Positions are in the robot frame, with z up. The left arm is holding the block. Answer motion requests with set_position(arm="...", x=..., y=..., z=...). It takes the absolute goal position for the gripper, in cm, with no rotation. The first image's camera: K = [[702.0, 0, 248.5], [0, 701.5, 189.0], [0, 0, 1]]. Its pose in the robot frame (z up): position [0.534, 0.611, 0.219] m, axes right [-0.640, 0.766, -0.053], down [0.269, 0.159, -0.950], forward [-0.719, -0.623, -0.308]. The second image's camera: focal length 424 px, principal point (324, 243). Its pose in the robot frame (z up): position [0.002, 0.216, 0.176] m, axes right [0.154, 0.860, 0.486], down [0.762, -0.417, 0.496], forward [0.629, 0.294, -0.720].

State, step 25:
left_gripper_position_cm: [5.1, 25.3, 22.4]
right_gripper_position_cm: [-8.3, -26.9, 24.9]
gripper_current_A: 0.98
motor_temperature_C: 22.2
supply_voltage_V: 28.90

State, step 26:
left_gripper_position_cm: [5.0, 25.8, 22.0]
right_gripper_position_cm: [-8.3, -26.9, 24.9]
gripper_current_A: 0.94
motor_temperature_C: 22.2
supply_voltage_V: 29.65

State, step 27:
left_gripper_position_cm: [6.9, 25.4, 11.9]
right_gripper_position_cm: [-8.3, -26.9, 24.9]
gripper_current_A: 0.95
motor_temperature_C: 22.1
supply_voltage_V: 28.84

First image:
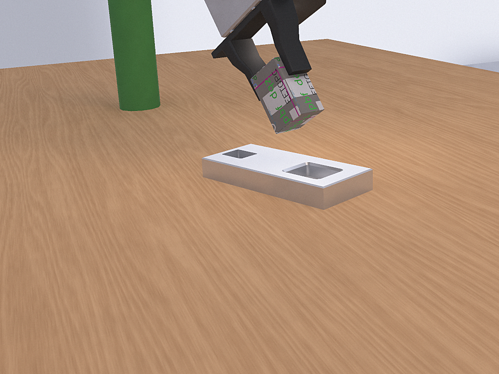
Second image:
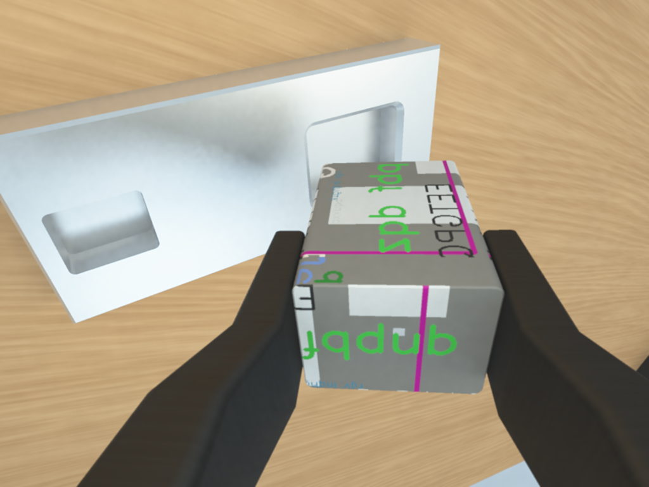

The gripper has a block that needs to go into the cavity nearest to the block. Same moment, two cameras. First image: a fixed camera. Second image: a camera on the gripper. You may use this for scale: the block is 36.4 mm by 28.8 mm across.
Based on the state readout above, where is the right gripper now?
[-8.3, -26.9, 24.9]
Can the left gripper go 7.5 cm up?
set_position(arm="left", x=6.9, y=25.4, z=19.4)
